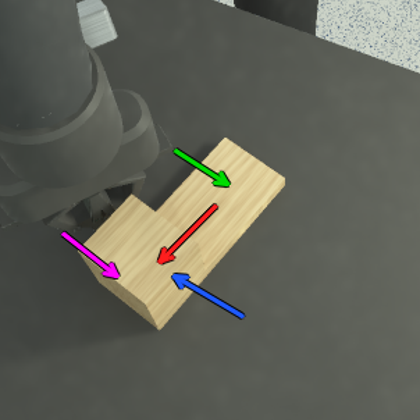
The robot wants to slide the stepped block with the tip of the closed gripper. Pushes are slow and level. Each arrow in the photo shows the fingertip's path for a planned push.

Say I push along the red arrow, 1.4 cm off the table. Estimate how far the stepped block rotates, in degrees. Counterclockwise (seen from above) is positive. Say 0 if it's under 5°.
0
